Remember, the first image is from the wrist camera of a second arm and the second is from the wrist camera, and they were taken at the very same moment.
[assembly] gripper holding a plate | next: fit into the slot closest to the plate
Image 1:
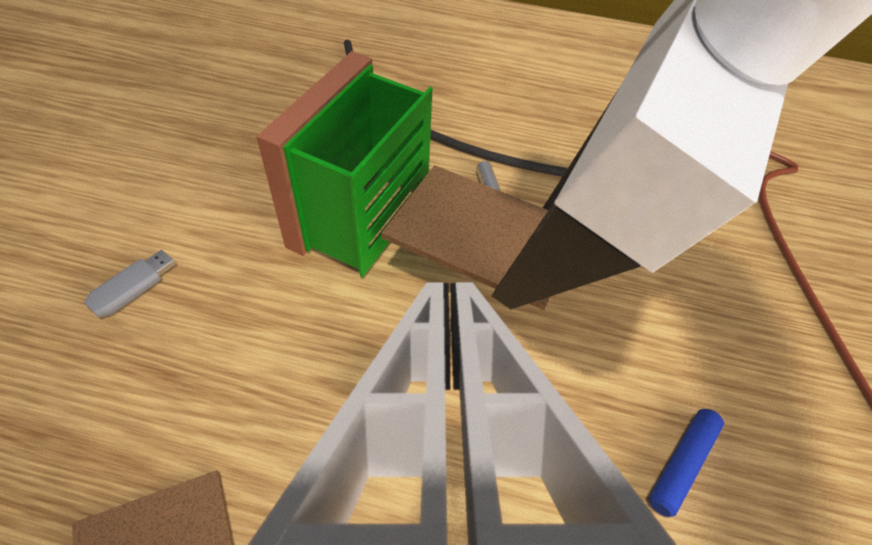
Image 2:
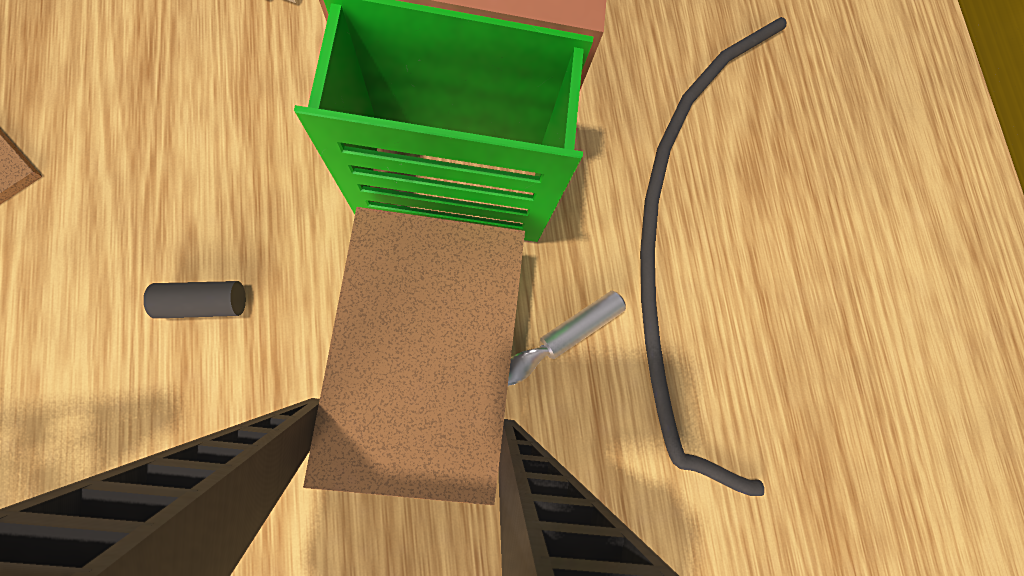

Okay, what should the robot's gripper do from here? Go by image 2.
It's lined up and straight, so slide it straight in.
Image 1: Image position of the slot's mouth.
(396, 194)
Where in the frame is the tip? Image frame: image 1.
(409, 199)
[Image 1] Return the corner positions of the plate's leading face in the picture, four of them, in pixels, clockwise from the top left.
(434, 164), (434, 170), (381, 238), (381, 232)
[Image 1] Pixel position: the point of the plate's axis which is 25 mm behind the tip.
(447, 216)
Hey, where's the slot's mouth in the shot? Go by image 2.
(445, 200)
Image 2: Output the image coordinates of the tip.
(442, 220)
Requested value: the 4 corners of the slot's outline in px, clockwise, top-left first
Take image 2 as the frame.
(359, 184), (528, 210), (526, 215), (361, 190)
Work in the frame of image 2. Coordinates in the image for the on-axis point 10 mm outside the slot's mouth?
(441, 225)
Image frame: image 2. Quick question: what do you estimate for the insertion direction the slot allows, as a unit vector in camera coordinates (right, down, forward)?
[0.11, -0.97, 0.21]
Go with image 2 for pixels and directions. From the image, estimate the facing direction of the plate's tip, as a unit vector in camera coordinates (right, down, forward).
[0.11, -0.97, 0.21]
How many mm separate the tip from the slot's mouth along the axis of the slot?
8 mm
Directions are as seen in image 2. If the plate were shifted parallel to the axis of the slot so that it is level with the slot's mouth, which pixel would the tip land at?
(445, 200)
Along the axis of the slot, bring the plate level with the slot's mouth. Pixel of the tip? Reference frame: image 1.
(396, 194)
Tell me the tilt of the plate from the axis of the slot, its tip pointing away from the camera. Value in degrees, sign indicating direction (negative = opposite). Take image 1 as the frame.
0
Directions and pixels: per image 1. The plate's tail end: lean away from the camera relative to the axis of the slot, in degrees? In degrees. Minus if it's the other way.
0
